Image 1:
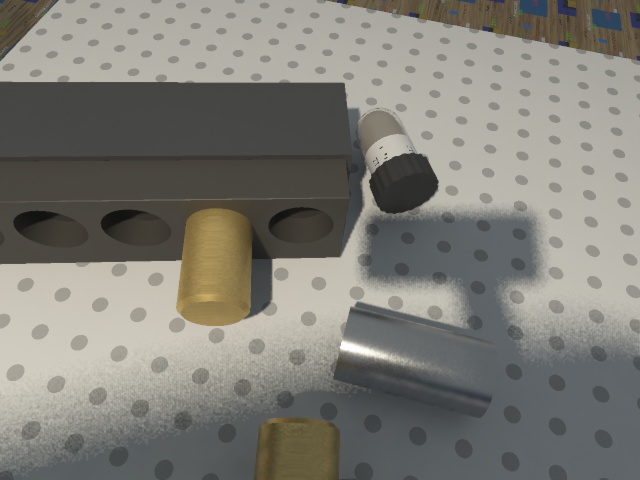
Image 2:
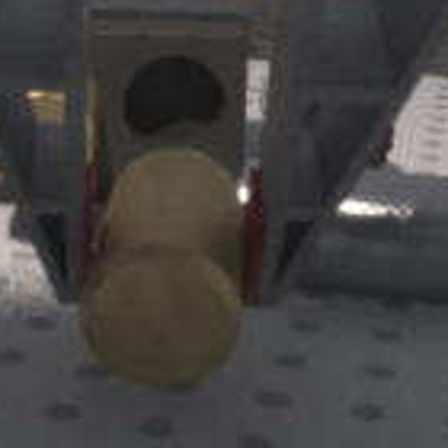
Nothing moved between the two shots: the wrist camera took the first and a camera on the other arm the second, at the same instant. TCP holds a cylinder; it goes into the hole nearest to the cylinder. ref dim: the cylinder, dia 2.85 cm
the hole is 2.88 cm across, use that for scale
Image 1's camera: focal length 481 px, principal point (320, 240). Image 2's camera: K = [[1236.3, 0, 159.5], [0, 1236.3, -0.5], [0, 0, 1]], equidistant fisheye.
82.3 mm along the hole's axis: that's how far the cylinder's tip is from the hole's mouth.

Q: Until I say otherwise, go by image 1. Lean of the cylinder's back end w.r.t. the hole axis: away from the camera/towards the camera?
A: Away

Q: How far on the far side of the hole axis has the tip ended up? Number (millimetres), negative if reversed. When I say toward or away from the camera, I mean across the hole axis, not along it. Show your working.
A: Image 1: tip at (299, 423), hole at (300, 226)
Image 2: tip at (176, 207), hole at (174, 106)
Let g be the gap along the axis, d the offset away from image 1's camera, and s the offset to the right in image 1
s ≈ -2.6 mm
In image 1 it looks 69.5 mm out along the axis: 0.83 g + 0.55 d = 69.5
In image 2 it looks 21.6 mm out along the axis: 0.25 g + 0.95 d + 0.16 s = 21.6
Solving: g = 82.8 mm, d = 1.4 mm
Answer: 1.4

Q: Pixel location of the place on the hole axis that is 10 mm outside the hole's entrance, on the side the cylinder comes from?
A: (301, 245)

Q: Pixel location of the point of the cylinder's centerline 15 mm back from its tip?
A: (297, 470)

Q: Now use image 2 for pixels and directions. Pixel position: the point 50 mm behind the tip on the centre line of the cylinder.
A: (161, 310)

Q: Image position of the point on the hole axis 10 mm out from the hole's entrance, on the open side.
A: (175, 115)

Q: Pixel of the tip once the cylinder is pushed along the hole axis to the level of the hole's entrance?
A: (164, 112)

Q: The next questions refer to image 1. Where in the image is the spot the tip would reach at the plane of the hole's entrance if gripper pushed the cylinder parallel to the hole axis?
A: (295, 228)
